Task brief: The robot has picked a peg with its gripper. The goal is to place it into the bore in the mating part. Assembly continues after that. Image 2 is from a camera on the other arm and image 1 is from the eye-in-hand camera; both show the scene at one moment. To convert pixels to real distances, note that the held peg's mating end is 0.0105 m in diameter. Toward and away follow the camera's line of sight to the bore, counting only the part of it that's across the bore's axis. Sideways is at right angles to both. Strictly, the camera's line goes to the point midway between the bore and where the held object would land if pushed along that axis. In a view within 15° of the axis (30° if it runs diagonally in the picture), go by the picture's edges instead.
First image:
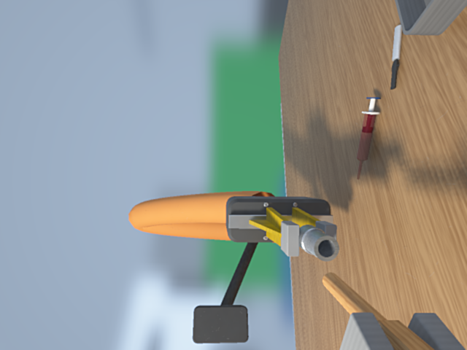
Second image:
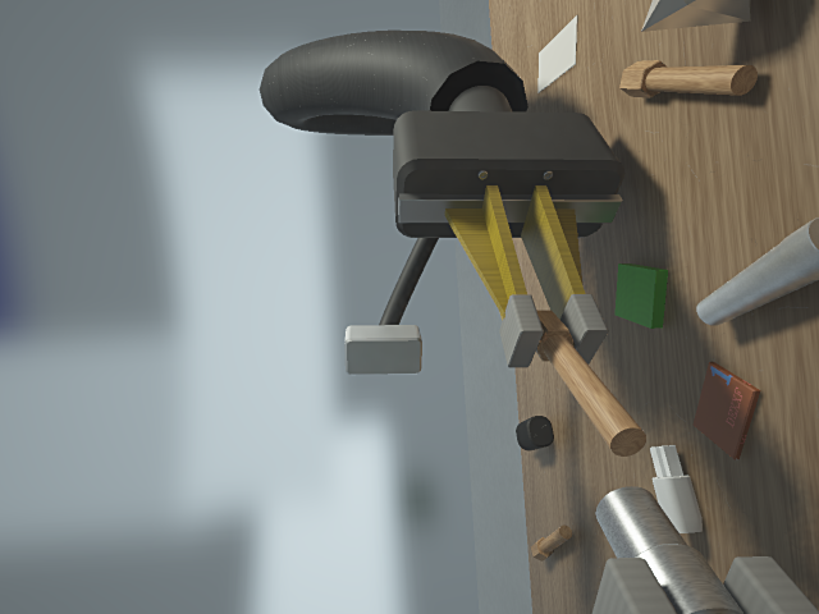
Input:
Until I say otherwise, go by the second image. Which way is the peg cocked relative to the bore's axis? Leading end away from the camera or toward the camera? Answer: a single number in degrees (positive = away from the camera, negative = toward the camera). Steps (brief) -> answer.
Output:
Leading end at (628, 442)
50 mm back along its center line: (563, 356)
If it were straight, that would be at (566, 358)
The difference has a component of 4.2 px toward the camera
At about 2.17 px/mm, that's 4.2 / 2.17 = 1.9 mm
Its rear end leans asin(1.9 / 50) = 2° that way, so its leading end points away from the camera
Answer: 2

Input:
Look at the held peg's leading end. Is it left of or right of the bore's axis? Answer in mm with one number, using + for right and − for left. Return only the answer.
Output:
11.1

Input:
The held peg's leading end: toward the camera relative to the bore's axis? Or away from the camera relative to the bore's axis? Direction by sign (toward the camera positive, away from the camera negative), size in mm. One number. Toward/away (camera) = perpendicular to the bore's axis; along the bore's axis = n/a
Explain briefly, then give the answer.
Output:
The second image: leading end at (628, 442), bore at (625, 509)
The first image: leading end at (330, 280), bore at (326, 248)
Let g be the gap along the axis, d the offset away from the second image's camera, and s the offset to the right in the second image
s ≈ 11.1 mm
In the second image it looks 14.8 mm out along the axis: 0.79 g - 0.62 d + 0.03 s = 14.8
In the first image it looks 16.3 mm across the axis (down is positive): -1.0 d + 0.1 s = 16.3
Solving: g = 6.4 mm, d = -15.2 mm
Answer: 15.2

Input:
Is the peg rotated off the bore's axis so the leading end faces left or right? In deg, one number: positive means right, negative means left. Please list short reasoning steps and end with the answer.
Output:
Leading end at (628, 442)
50 mm back along its center line: (563, 356)
If it were straight, that would be at (566, 358)
The difference has a component of 1.8 px left
At about 2.65 px/mm, that's 1.8 / 2.65 = 0.7 mm
Its rear end leans asin(0.7 / 50) = 1° that way, so its leading end points right
Answer: 1
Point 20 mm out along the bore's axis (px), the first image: (341, 257)
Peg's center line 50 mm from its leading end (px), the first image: (376, 325)
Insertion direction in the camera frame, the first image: [-0.05, 0.01, 1.00]
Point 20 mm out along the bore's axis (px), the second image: (597, 461)
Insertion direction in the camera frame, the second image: [0.02, 0.40, -0.92]
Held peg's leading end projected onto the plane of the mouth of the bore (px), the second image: (639, 457)
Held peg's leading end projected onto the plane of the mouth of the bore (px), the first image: (326, 276)

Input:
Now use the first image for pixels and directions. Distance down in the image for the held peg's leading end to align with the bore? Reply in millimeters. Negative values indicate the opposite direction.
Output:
-18.8

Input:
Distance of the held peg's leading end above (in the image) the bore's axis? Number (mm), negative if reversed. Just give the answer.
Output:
-18.8
